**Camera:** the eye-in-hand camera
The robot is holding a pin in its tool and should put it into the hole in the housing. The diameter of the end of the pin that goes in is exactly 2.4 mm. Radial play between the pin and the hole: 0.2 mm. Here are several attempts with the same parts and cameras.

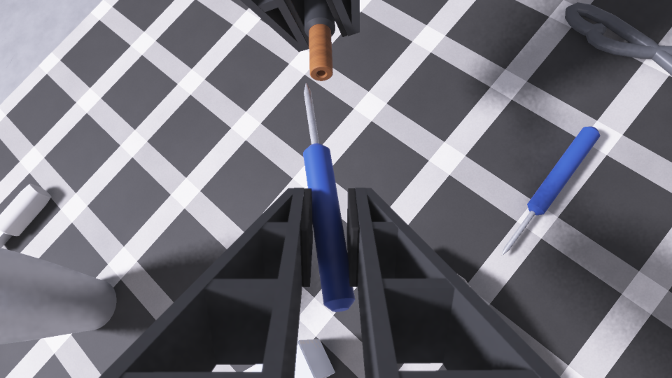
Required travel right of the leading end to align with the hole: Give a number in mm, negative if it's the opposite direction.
5
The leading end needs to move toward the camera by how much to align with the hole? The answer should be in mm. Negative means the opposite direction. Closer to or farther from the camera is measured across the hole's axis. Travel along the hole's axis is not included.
2
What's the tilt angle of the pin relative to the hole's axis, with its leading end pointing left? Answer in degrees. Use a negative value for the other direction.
6

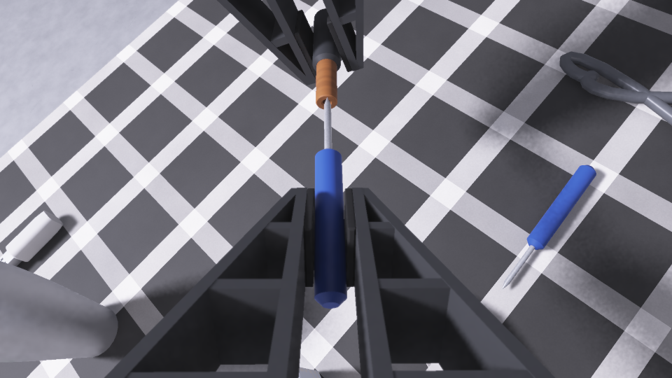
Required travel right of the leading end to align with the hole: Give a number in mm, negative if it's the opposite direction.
0
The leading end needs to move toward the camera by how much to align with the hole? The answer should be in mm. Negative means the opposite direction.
-3
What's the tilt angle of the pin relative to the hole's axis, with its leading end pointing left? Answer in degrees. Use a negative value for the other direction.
1

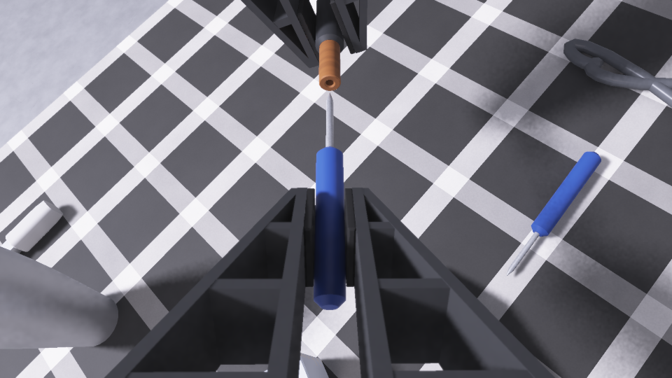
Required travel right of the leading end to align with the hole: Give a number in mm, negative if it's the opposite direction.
0
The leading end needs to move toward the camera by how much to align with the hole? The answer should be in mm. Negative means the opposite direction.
0
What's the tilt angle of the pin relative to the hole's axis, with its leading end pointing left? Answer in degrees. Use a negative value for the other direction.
0

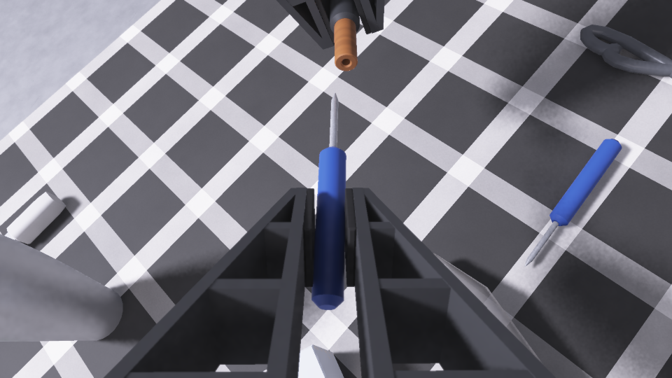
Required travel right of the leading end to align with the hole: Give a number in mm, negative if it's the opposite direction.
4
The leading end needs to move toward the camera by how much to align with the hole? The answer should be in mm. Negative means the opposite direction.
8
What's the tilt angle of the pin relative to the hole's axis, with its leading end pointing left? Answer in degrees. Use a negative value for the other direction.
-2

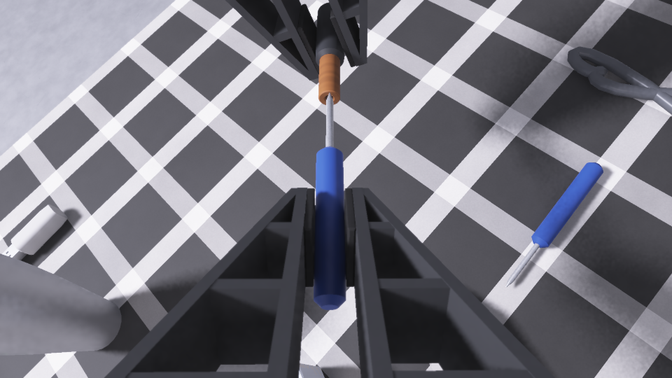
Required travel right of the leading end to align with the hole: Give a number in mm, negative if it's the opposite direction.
0
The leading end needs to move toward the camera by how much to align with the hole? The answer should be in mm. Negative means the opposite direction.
-3
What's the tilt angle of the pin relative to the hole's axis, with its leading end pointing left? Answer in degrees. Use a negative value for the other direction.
1

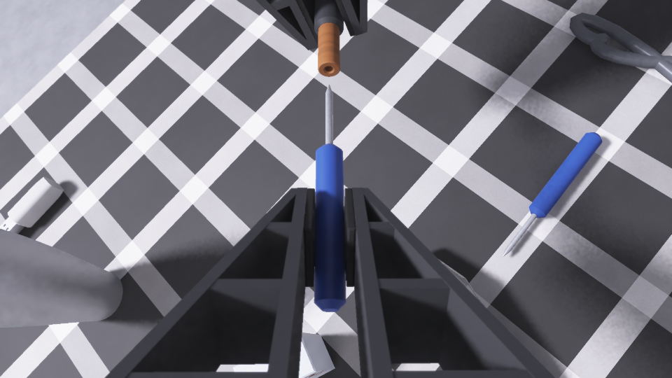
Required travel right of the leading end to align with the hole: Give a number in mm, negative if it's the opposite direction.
0
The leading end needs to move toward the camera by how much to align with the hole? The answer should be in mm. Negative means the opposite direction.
0
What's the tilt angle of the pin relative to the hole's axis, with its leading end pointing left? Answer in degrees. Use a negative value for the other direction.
0
